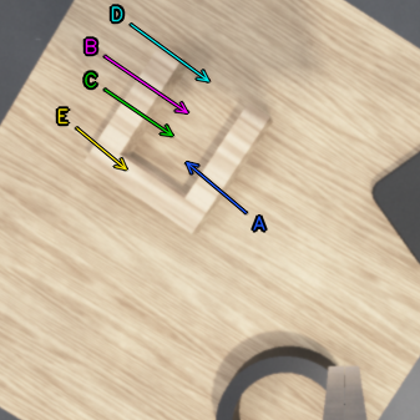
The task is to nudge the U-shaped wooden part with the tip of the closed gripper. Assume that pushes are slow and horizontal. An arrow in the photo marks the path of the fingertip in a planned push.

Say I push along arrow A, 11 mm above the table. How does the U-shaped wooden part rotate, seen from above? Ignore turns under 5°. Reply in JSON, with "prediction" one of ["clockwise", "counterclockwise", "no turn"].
{"prediction": "no turn"}
